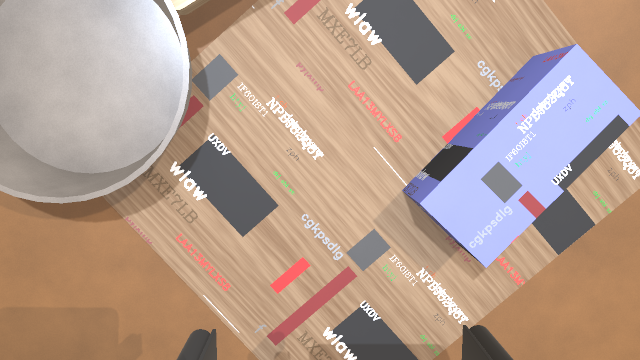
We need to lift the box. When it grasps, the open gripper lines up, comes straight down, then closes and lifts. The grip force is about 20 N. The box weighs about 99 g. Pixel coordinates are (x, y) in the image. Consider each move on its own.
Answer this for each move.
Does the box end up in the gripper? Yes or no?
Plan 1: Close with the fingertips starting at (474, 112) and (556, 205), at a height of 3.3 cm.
Yes
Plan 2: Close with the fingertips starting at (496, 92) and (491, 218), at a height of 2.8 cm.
No
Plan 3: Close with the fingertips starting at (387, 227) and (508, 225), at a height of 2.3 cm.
No
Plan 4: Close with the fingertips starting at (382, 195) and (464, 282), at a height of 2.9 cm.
No
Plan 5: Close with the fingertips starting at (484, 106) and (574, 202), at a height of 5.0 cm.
Yes
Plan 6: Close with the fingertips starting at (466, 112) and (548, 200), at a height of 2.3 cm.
Yes
